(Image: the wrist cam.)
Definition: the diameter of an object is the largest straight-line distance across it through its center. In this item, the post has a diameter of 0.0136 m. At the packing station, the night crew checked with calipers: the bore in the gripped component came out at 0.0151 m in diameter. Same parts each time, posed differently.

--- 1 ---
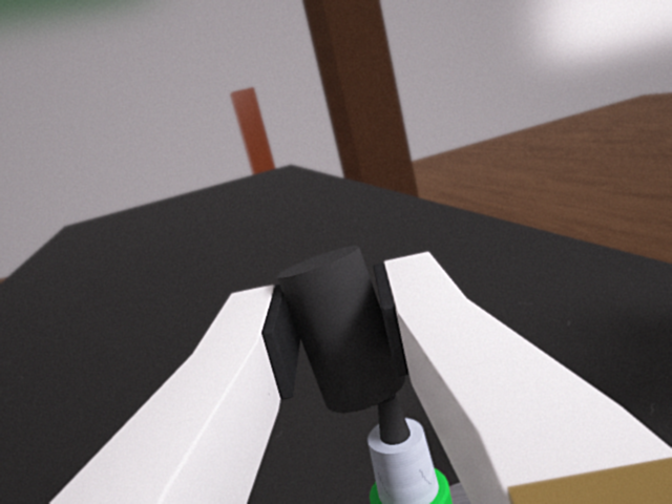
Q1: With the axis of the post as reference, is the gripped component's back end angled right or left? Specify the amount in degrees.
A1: left, 6°

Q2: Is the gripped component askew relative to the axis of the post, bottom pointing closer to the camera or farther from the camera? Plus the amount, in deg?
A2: closer, 9°
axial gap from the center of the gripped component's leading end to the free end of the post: 0.2 cm

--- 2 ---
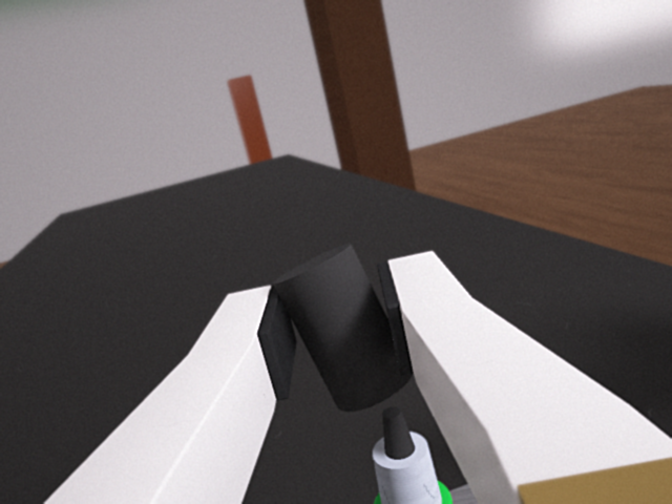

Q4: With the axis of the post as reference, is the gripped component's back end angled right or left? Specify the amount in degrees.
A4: left, 14°

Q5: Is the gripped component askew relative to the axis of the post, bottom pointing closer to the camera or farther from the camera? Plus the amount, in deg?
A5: closer, 11°
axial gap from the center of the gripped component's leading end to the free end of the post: 0.6 cm
